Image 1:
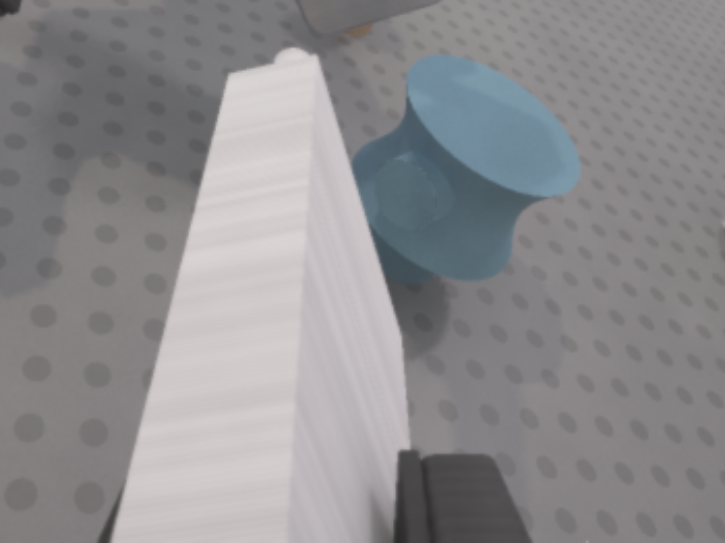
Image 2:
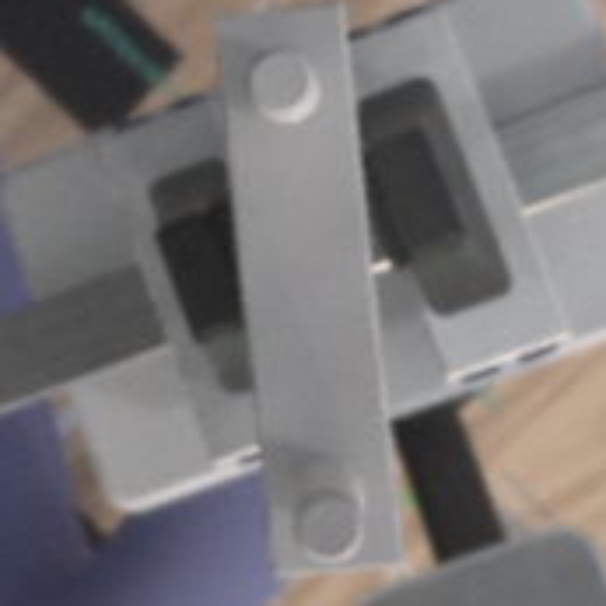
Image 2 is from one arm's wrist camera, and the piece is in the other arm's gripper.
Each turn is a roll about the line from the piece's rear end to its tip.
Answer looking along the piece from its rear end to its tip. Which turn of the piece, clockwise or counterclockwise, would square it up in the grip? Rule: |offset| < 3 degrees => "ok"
clockwise
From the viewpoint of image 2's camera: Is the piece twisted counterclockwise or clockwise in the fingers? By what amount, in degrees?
clockwise, 15.0 degrees
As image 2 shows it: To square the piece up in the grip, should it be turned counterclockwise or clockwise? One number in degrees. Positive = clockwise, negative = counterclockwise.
-15.0
